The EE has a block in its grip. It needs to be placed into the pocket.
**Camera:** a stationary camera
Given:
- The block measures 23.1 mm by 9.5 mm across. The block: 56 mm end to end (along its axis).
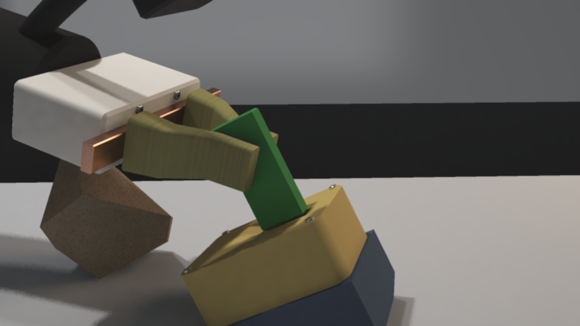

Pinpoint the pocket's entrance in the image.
(286, 220)
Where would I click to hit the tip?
(285, 220)
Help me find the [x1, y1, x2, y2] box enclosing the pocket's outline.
[260, 207, 311, 234]
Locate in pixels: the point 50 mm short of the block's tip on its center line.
(239, 129)
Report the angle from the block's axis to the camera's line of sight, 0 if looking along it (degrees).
80°
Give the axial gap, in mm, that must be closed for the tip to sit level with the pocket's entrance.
0.4 mm
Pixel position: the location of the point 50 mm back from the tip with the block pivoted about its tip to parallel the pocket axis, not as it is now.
(239, 129)
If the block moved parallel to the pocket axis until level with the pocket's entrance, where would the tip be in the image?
(286, 220)
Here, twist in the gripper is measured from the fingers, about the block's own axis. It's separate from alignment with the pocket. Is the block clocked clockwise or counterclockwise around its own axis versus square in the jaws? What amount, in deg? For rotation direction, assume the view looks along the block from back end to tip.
counterclockwise, 9°
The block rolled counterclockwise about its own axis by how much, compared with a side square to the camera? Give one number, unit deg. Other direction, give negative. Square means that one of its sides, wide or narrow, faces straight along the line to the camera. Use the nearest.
-23
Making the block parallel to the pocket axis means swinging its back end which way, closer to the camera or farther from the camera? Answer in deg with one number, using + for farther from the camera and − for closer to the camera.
0
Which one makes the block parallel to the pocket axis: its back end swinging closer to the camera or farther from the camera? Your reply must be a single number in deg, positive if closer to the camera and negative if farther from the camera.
0
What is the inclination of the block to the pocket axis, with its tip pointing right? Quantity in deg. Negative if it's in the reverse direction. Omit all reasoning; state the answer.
0
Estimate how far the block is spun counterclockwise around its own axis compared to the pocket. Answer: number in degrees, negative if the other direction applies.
0
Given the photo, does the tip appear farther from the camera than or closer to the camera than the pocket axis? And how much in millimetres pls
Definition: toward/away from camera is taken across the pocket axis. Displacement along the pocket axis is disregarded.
Hard to tell from this view: somewhere between 2.0 mm closer and 10.0 mm farther. A closer look or another angle would help.
